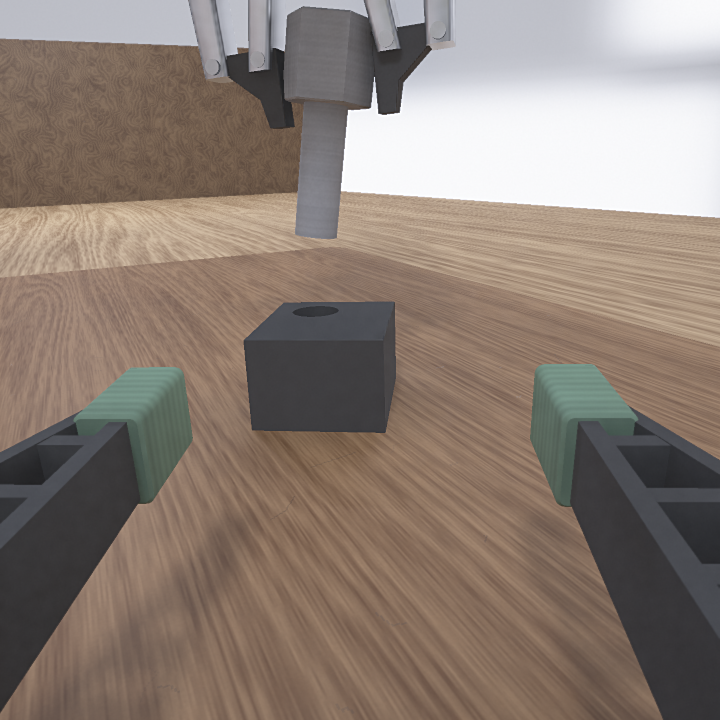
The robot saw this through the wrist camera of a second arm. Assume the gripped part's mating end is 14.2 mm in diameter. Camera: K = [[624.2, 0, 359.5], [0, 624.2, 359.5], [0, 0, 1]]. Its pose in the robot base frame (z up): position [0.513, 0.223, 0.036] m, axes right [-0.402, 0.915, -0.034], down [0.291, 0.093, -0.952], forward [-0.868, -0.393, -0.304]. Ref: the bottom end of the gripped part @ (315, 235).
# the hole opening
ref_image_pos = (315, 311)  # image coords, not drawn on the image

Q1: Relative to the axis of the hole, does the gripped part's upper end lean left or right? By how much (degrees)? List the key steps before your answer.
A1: Lower end at (315, 235)
50 mm back along its center line: (328, 74)
If it were straight, that would be at (307, 73)
The difference has a component of 21.5 px right
At about 3.21 px/mm, that's 21.5 / 3.21 = 6.7 mm
Its upper end leans asin(6.7 / 50) = 8° that way, so its lower end points left
=> right, 8°

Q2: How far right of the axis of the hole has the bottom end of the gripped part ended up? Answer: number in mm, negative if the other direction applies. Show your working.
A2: Lower end at (315, 235), hole at (315, 311)
Gap along the axis ≈ 24.7 mm
Pushed straight in, it lands at (319, 307)
Its miss has a component of 4.3 px right
Scale that way ≈ 2.91 px/mm
Offset = 4.3 / 2.91 = 1.5 mm
=> 1.5

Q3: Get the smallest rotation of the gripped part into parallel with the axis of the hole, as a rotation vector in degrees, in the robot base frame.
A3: [7, 3, 0]

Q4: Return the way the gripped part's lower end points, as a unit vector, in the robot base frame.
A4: [0.06, -0.12, -0.99]

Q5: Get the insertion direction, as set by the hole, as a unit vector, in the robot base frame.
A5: [0.00, 0.00, -1.00]

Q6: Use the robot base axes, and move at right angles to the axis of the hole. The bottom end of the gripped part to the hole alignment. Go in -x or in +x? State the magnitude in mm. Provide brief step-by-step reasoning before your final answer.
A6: Move right ≈ -1.5 mm, along [-0.47, 0.88, 0.00]
Move away from the camera ≈ -5.6 mm, along [-0.88, -0.47, 0.00]
x: -1.5 × -0.47 + -5.6 × -0.88 = 5.6 mm
=> +x, 5.6 mm

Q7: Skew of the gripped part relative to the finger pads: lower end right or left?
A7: left

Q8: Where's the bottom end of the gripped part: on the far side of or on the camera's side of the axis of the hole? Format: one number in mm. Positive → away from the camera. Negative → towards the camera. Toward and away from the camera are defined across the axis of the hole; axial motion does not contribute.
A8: 5.6

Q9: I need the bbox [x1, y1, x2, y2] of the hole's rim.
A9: [292, 306, 338, 316]

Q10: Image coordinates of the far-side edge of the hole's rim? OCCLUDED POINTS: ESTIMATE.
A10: (315, 306)

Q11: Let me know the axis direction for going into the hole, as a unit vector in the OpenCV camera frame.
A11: [0.03, 0.95, 0.30]

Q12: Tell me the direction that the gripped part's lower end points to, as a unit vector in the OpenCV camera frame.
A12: [-0.10, 0.95, 0.30]

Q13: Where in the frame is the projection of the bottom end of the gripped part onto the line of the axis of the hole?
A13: (311, 237)
